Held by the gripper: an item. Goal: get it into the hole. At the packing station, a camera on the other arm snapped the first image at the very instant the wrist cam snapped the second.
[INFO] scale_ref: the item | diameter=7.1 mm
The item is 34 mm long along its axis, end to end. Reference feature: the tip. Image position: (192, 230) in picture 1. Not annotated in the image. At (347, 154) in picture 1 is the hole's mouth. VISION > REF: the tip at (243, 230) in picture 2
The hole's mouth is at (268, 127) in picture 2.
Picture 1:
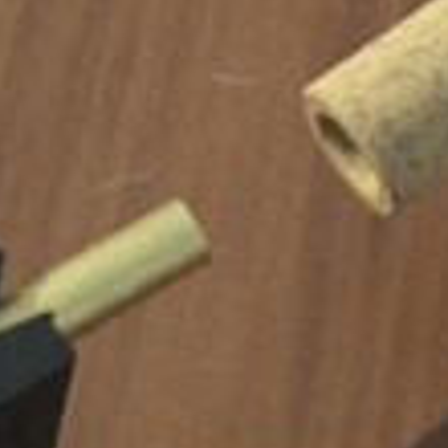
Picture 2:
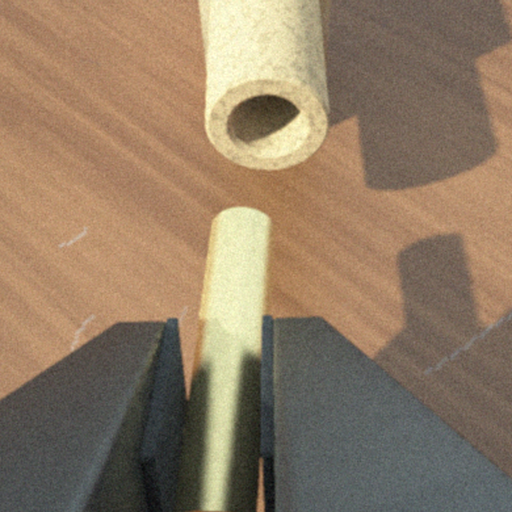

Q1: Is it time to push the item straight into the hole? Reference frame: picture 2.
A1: Not yet. Tilt the item's rear end 4° right and 3° away from the camera, pivoting on its tip. Shift the item 3.0 mm right. Then guide it straight in.
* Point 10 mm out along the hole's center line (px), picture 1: (265, 212)
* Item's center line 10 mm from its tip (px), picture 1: (101, 283)
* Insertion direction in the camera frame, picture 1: [0.76, -0.53, 0.37]
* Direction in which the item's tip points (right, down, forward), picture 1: [0.81, -0.46, 0.38]
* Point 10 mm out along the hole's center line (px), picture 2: (269, 187)
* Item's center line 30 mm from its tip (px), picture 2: (218, 483)
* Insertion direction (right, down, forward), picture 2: [-0.04, -0.84, 0.54]
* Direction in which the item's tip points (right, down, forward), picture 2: [0.02, -0.81, 0.59]
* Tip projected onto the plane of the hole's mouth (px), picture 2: (243, 126)
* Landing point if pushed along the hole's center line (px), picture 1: (329, 134)
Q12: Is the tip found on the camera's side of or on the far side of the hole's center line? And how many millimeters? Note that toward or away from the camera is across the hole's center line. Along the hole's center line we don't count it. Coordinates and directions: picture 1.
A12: Far side, 1.3 mm
